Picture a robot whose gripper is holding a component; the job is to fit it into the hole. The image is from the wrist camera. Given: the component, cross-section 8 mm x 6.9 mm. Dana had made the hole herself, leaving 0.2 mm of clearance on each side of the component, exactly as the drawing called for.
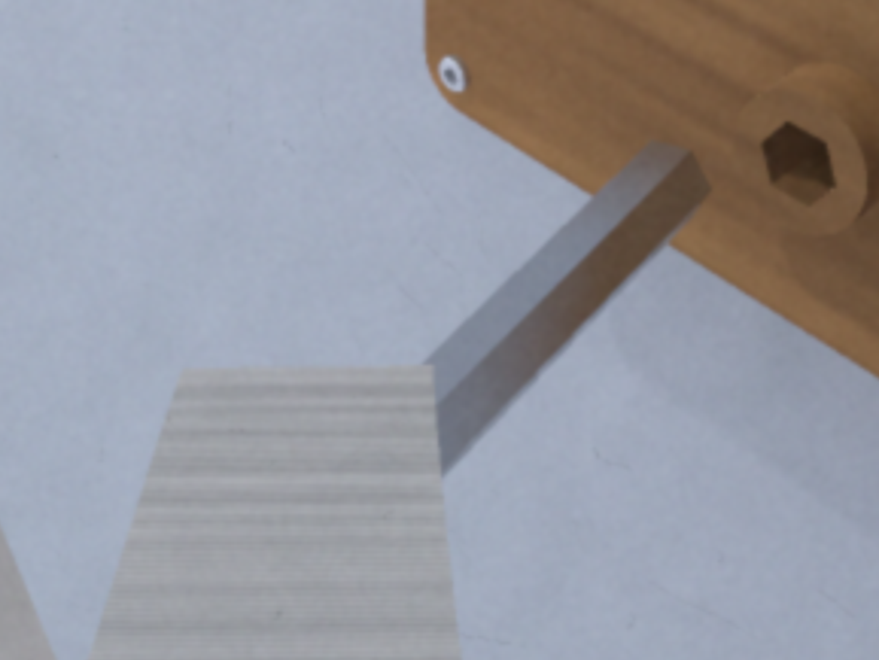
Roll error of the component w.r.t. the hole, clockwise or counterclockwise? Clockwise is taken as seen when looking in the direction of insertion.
Counterclockwise

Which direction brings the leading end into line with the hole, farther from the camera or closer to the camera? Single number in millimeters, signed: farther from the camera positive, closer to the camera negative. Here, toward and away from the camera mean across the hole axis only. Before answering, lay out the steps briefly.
Leading end at (675, 176), hole at (798, 164)
Gap along the axis ≈ 9.1 mm
Pushed straight in, it lands at (738, 130)
Its miss has a component of 29.2 px farther from the camera
Scale that way ≈ 8.08 px/mm
Offset = 29.2 / 8.08 = 3.6 mm
So: -3.6

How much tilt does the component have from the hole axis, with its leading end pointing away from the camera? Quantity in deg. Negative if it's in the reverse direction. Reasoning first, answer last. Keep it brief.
Leading end at (675, 176)
30 mm back along its center line: (479, 373)
If it were straight, that would be at (438, 349)
The difference has a component of 15.5 px closer to the camera
At about 6.25 px/mm, that's 15.5 / 6.25 = 2.5 mm
Its back end leans asin(2.5 / 30) = 5° that way, so its leading end points farther from the camera
So: 5

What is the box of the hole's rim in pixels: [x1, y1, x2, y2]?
[761, 123, 835, 204]

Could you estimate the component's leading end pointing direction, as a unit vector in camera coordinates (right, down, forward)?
[0.60, -0.64, 0.48]
